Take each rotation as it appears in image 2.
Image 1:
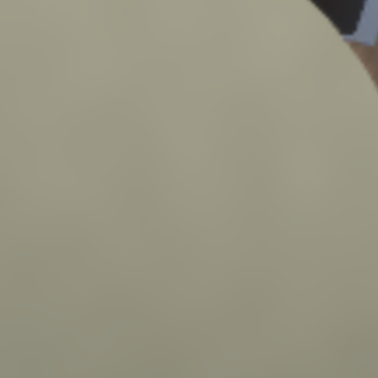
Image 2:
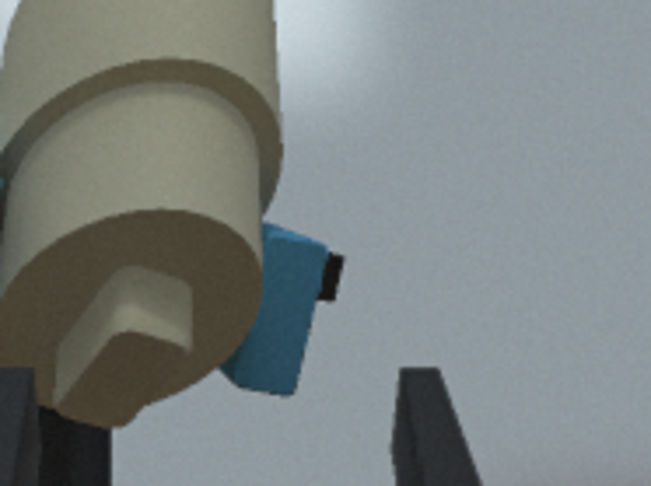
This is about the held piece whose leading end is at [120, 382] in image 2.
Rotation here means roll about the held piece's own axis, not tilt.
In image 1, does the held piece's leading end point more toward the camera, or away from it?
Away

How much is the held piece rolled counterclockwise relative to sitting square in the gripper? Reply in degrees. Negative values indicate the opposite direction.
-10
